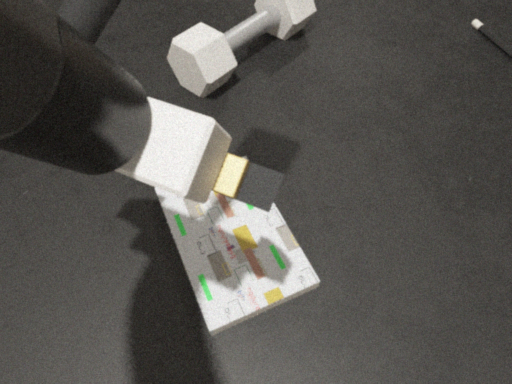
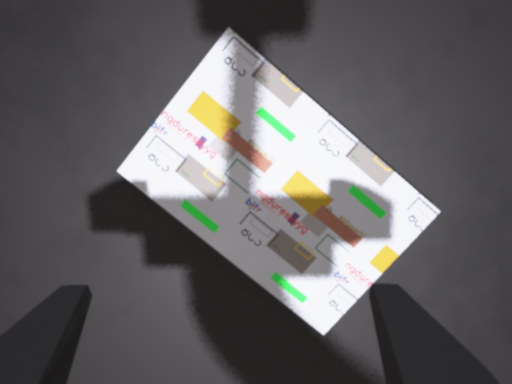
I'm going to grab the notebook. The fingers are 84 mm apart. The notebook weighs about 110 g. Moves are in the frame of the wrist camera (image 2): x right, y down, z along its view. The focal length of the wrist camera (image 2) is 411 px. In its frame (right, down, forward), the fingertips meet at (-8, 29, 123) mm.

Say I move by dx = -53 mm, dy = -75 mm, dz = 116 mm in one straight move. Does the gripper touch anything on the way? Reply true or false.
true

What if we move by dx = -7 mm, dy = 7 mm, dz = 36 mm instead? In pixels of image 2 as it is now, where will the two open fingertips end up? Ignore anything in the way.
(109, 286) and (326, 285)

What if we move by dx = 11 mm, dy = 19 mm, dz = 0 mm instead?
(127, 352) and (407, 352)
